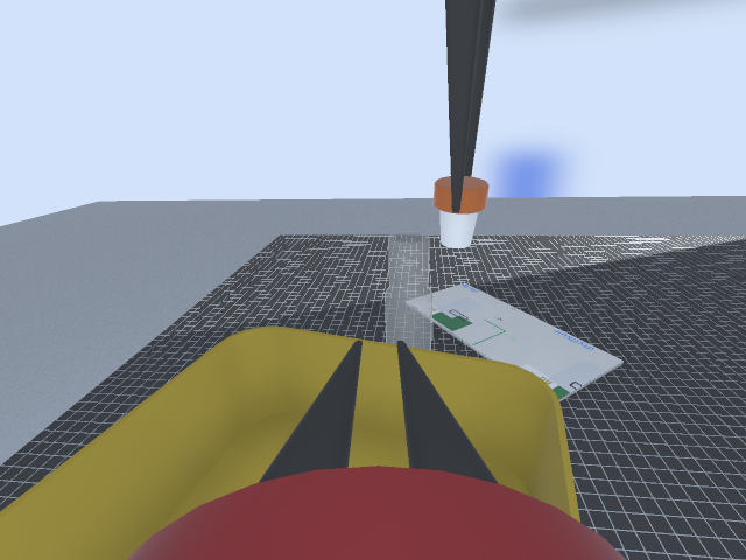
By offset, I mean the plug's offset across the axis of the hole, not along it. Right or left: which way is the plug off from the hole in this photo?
It's off to the right.
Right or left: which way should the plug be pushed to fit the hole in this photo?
It should be pushed to the left.
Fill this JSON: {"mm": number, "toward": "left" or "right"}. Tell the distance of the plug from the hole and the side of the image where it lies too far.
{"mm": 30.2, "toward": "right"}
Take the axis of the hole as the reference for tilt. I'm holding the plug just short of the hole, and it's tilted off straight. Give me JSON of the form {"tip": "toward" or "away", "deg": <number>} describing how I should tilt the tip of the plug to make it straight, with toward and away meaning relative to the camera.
{"tip": "toward", "deg": 6}
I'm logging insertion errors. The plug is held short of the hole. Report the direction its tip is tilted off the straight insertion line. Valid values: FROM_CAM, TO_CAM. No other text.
FROM_CAM
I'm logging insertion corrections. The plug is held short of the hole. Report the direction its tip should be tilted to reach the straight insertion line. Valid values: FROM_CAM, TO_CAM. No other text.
TO_CAM
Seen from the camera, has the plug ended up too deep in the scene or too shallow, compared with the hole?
Too shallow
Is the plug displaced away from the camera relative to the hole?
No
